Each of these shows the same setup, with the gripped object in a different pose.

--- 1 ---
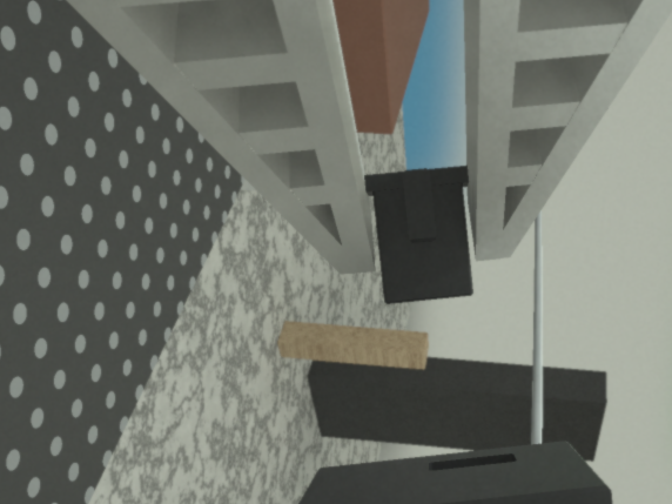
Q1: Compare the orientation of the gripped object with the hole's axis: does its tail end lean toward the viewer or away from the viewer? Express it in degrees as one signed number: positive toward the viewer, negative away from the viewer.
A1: 0
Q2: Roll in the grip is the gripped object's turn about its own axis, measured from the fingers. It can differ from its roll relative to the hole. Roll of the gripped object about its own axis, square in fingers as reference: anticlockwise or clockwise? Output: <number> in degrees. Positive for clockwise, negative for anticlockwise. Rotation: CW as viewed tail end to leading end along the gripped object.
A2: 0
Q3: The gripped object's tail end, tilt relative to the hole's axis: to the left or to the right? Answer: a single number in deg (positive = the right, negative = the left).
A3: 0
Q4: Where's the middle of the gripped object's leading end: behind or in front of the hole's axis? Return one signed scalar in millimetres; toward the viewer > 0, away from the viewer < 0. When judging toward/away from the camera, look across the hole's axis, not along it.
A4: 2.5
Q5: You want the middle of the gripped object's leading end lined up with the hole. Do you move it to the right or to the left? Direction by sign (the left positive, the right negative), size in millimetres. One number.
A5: -3.3
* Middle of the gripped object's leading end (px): (429, 299)
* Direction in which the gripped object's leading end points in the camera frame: [0.10, 0.99, 0.07]

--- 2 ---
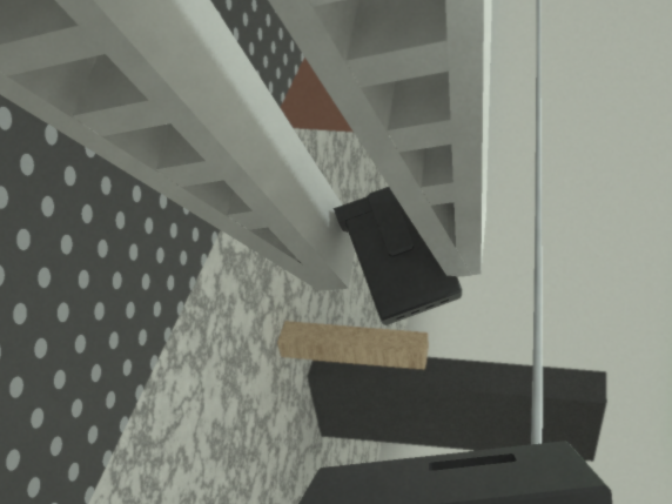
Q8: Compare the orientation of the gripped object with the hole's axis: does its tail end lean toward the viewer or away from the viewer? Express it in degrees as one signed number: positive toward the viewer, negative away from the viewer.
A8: -13
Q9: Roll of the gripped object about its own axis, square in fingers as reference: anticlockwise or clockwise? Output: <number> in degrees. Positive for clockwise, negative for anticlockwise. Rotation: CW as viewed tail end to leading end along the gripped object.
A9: -20
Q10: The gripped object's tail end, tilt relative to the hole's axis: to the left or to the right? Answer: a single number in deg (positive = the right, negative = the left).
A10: -14
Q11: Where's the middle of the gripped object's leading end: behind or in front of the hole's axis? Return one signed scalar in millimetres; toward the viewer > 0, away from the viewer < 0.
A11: 0.3
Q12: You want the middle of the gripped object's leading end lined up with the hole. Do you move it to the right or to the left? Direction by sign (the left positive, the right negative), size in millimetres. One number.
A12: -4.3
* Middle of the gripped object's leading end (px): (422, 309)
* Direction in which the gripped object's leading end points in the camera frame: [0.35, 0.93, -0.14]

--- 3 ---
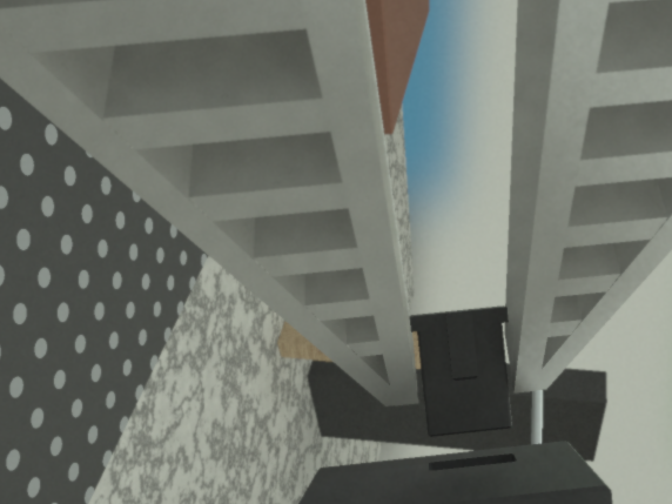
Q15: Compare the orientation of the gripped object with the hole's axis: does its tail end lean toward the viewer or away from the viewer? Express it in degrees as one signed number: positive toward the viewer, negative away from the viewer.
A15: 0
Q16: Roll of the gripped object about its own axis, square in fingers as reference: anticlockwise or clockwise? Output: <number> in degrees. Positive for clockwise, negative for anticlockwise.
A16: 0
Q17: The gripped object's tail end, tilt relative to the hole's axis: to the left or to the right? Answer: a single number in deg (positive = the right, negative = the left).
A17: 0
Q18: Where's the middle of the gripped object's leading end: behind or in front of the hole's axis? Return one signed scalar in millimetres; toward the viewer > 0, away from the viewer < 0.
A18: -1.6
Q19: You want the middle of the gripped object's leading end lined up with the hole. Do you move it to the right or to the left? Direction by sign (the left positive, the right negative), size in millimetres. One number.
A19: 0.1
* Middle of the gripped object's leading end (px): (469, 429)
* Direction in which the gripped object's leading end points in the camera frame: [0.10, 0.99, 0.07]

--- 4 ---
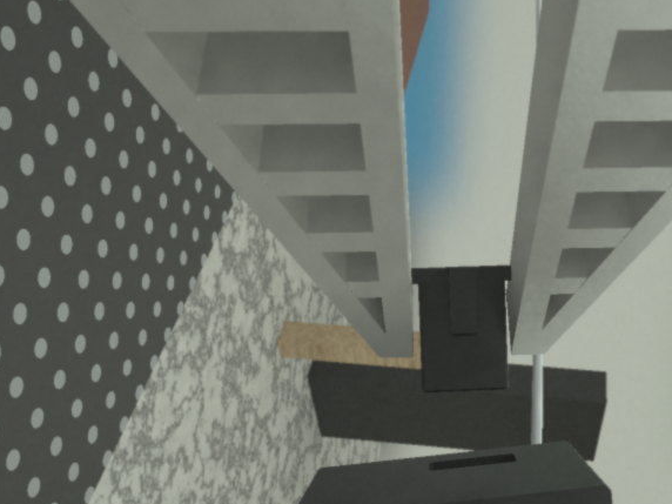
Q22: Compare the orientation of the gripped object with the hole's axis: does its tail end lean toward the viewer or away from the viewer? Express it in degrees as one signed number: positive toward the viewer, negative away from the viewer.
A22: 0
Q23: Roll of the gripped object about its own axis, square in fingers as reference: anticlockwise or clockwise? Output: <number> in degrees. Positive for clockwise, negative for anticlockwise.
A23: 0
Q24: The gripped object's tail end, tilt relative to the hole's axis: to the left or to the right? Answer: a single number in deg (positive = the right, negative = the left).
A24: 4
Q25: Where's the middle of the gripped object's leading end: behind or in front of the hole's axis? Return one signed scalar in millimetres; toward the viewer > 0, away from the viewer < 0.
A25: 0.1
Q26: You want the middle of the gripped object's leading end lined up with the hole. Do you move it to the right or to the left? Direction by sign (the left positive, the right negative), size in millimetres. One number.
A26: 0.0
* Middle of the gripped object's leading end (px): (464, 389)
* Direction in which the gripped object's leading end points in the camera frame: [0.04, 1.00, 0.07]

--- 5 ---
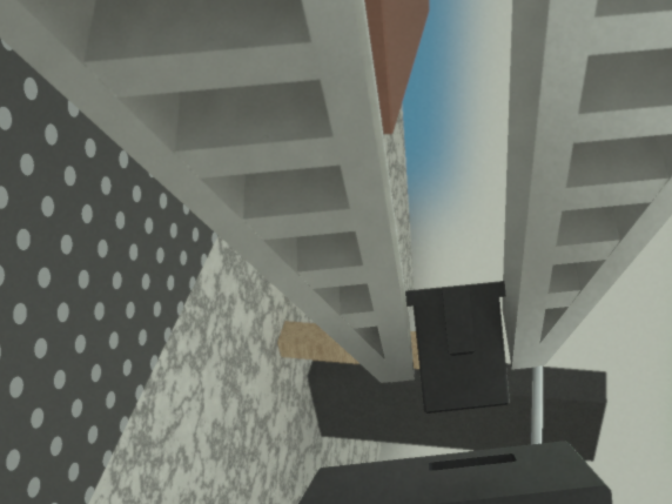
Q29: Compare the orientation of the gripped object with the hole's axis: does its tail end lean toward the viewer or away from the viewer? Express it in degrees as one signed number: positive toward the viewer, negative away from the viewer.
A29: 0
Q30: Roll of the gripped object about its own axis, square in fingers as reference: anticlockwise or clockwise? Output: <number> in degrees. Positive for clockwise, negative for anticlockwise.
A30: 0
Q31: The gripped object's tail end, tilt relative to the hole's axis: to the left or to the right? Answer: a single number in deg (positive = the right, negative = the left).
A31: 0
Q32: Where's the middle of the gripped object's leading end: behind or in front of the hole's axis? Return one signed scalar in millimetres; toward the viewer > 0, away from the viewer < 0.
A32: 0.0
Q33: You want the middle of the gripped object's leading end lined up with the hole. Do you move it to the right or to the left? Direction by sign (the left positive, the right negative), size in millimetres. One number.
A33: 0.0
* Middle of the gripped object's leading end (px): (466, 406)
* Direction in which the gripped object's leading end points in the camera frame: [0.10, 0.99, 0.07]

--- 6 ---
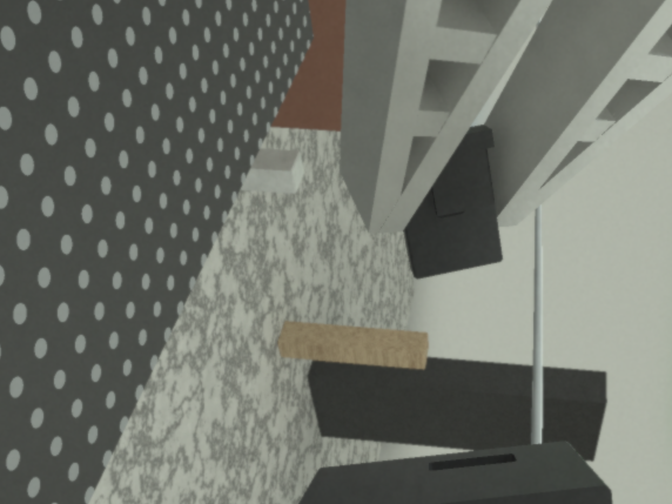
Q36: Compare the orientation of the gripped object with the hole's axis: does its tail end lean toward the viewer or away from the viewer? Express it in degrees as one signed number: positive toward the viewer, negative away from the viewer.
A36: 19
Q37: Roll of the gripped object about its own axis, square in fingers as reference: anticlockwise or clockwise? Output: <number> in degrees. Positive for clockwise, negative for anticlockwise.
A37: 27
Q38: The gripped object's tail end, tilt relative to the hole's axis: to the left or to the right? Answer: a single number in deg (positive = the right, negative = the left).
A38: -4
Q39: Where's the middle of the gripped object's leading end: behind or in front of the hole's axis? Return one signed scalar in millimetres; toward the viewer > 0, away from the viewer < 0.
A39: 4.4
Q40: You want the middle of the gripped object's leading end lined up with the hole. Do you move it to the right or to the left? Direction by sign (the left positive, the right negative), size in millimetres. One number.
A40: 0.5
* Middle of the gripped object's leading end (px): (456, 266)
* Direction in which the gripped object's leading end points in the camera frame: [0.16, 0.91, 0.38]

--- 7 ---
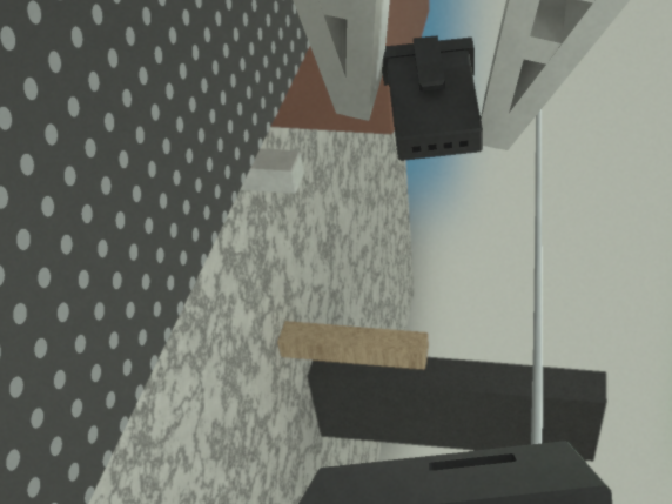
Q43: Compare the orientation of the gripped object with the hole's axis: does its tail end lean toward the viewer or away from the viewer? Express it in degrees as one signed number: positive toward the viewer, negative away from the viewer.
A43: -31
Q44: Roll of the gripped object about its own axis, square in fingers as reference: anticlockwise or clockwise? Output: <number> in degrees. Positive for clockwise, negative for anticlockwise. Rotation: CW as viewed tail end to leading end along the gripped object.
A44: 9
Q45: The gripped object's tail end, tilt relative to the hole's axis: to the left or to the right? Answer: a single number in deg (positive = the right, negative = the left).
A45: -2
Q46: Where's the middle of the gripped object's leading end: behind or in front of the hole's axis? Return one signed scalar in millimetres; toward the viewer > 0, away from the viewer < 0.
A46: 0.0
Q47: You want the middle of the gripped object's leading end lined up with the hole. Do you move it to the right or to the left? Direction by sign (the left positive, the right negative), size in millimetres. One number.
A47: 0.0
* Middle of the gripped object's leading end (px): (440, 146)
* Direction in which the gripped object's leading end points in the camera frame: [0.13, 0.88, -0.45]

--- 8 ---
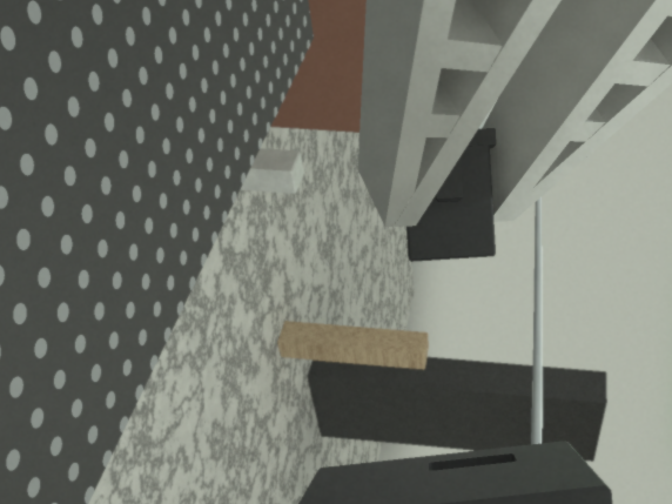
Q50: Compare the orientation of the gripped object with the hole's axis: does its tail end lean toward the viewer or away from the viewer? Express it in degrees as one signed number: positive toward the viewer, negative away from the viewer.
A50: 2
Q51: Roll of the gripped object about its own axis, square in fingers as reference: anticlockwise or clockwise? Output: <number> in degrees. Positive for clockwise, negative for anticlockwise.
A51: 31
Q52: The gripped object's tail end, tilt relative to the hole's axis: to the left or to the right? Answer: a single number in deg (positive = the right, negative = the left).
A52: 2
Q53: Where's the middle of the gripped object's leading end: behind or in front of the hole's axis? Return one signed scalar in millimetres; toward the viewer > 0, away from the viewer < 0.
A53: 0.1
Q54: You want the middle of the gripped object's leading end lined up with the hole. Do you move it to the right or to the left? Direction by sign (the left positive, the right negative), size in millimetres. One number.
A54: 0.0
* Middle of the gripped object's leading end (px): (451, 259)
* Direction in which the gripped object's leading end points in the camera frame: [0.06, 0.99, 0.10]
